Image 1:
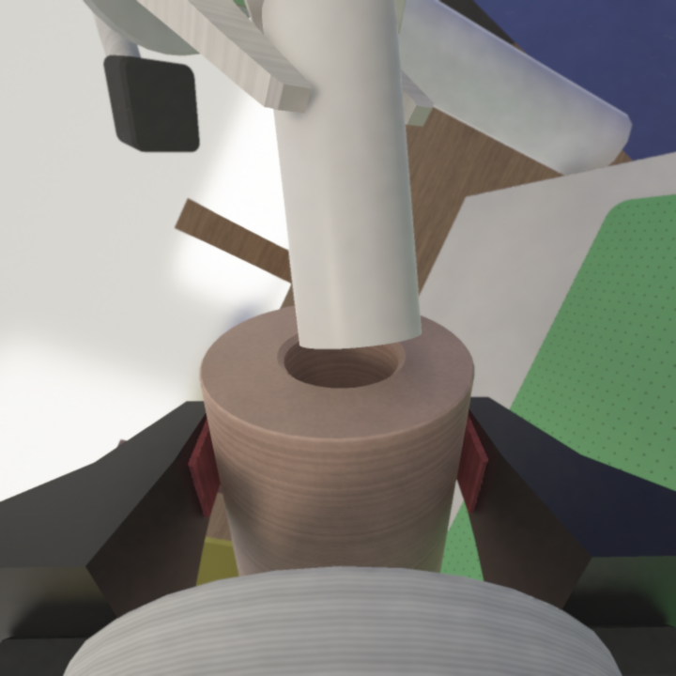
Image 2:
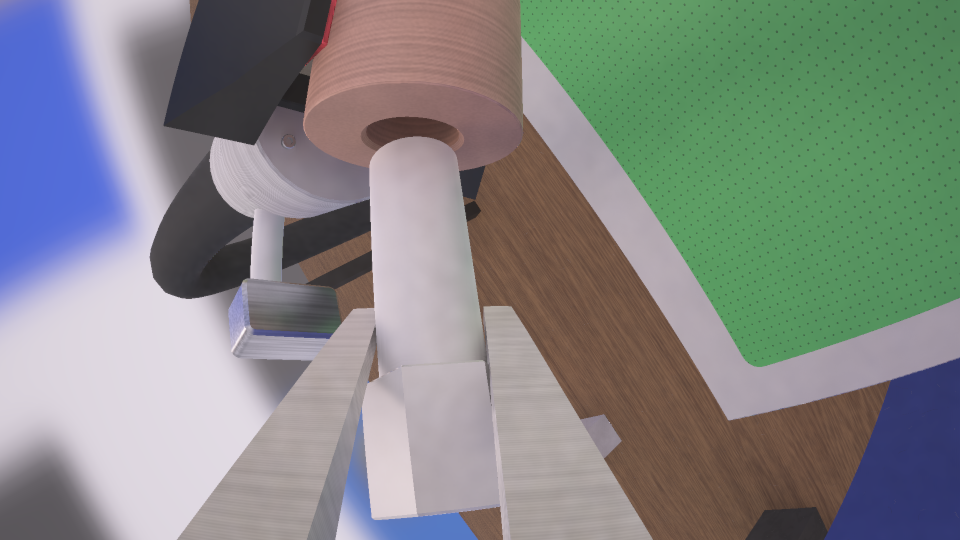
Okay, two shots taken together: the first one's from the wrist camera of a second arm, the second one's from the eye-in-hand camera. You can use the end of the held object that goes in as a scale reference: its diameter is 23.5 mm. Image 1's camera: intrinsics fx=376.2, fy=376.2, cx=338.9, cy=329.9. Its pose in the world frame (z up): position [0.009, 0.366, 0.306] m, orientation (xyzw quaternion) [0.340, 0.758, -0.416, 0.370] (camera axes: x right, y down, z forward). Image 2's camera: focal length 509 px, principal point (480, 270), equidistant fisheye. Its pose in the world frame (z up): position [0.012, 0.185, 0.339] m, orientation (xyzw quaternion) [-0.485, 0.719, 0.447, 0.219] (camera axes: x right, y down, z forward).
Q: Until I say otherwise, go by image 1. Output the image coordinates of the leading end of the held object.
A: (360, 337)
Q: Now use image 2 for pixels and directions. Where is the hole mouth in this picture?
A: (412, 139)
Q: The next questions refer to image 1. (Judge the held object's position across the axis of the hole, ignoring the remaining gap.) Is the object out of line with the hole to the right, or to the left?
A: right
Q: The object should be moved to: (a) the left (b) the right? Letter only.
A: a
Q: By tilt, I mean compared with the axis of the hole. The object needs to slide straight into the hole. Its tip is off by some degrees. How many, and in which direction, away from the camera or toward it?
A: 19 degrees, toward the camera.
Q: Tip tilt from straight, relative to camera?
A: 19° toward the camera.
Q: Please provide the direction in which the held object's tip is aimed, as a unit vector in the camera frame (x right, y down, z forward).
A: [0.10, 0.99, 0.11]
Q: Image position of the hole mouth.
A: (341, 351)
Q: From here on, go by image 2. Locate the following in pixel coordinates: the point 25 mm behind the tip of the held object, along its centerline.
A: (420, 247)
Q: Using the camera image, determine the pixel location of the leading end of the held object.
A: (413, 166)
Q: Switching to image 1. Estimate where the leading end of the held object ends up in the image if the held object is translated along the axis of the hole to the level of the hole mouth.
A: (359, 361)
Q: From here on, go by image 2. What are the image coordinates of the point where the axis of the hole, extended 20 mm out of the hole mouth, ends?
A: (408, 213)
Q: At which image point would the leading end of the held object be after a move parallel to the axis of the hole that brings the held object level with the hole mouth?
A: (414, 147)
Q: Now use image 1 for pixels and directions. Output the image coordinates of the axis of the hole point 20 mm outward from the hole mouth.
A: (340, 258)
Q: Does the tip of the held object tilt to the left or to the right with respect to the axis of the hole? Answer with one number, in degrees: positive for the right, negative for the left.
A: 6
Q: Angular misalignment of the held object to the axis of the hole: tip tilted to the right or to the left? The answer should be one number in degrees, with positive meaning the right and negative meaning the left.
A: 6
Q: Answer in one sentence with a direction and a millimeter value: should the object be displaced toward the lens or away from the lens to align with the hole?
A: It should be displaced 4.0 mm away from the lens.
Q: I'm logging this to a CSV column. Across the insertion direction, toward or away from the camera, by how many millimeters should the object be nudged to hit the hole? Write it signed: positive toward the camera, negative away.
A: -4.0
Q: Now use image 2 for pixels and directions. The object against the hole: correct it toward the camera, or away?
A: toward the camera
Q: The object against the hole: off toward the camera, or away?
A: away
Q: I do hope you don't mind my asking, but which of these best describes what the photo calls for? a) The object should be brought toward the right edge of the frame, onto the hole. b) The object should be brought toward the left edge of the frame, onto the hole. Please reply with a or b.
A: b
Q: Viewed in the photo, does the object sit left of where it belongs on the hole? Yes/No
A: No
